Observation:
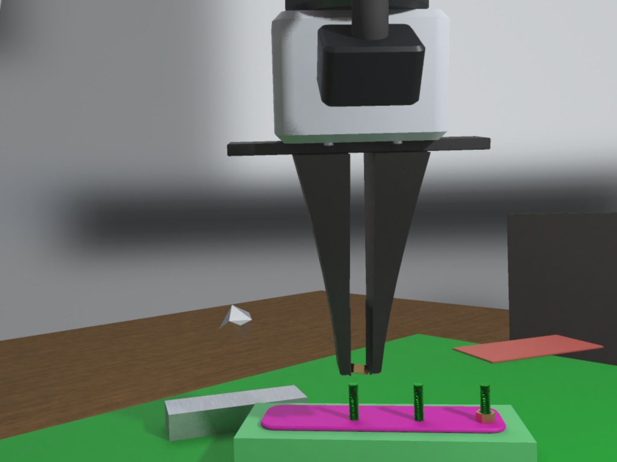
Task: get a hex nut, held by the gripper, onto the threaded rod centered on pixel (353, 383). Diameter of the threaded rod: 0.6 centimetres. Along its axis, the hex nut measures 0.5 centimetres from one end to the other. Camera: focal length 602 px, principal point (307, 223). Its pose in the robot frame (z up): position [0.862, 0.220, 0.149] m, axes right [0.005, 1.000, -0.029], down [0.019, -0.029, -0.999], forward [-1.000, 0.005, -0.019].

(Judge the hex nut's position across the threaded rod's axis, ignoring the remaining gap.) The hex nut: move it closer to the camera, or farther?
Farther

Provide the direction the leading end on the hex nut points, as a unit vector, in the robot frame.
[0.23, -0.15, -0.96]

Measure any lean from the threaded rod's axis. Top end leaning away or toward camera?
away

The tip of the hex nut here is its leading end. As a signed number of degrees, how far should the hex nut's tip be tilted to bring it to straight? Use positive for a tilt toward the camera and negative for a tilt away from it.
-14°

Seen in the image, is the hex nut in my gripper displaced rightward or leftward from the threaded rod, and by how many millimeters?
Rightward, 3 mm

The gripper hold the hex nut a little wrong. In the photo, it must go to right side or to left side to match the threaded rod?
Left side

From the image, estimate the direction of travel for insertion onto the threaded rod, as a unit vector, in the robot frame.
[0.00, 0.00, -1.00]

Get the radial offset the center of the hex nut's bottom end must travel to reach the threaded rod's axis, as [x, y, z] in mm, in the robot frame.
[-23.3, -1.3, 0.0]

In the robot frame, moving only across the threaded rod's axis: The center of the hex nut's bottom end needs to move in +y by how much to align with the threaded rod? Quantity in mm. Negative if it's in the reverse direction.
-1

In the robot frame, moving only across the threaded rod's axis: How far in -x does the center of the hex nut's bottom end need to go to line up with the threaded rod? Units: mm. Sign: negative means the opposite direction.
+23

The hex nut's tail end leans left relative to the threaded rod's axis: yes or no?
no

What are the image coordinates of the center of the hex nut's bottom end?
(358, 373)

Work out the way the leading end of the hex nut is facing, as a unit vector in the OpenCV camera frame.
[-0.12, 0.97, -0.22]

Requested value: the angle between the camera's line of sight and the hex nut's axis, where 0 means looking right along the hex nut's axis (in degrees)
89°

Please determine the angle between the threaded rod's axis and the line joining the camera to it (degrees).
74°

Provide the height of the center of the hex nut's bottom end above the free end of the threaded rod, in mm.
12 mm

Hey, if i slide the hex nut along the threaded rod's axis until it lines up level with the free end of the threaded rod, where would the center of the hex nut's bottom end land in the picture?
(359, 395)

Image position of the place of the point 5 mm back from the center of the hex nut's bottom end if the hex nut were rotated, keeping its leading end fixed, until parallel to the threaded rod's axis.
(358, 364)

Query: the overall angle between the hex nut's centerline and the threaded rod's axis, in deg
16°
